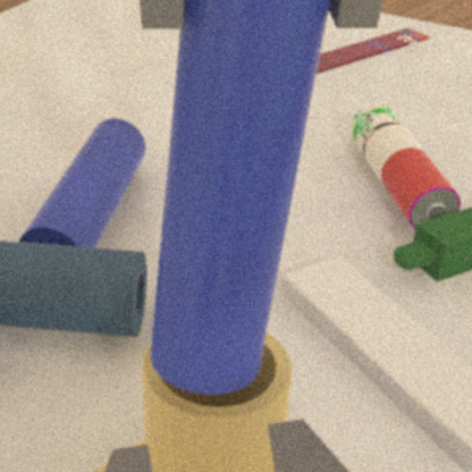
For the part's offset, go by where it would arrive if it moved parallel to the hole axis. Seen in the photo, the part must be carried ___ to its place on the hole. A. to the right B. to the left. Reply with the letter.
A
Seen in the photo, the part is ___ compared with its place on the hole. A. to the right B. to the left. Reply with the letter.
B
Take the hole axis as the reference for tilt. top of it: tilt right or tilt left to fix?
left
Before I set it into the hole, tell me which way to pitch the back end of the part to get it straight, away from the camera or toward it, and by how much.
Toward the camera by 5°
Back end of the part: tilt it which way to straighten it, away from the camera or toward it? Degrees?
Toward the camera, 5°
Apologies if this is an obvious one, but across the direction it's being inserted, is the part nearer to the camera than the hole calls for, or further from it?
nearer
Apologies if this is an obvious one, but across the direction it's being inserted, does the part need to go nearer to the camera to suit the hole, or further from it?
further
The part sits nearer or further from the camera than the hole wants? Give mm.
Nearer, 1.8 mm.
